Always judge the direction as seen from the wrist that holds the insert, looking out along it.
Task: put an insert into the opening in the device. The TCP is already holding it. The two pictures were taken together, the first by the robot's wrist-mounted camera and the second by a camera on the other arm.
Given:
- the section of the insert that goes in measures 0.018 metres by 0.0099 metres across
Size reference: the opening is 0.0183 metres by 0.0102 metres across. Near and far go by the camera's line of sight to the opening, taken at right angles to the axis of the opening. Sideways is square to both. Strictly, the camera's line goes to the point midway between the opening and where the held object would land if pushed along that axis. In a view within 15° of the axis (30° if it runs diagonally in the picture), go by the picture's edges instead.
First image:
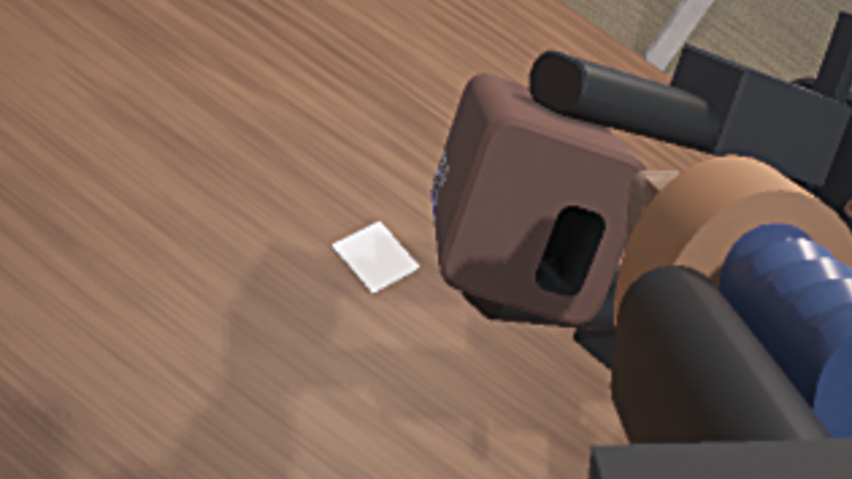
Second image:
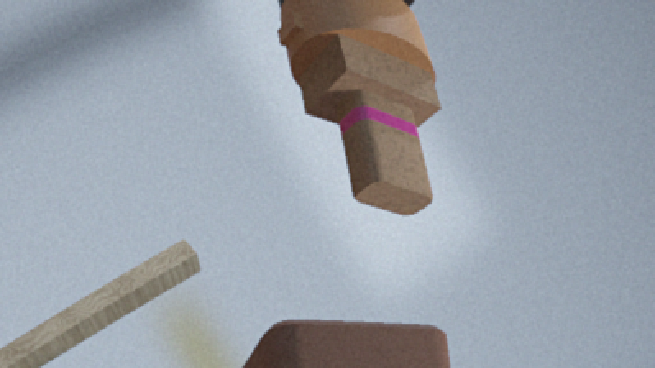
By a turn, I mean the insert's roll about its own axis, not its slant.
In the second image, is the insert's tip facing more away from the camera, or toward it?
Toward

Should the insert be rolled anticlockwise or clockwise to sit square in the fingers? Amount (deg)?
0°
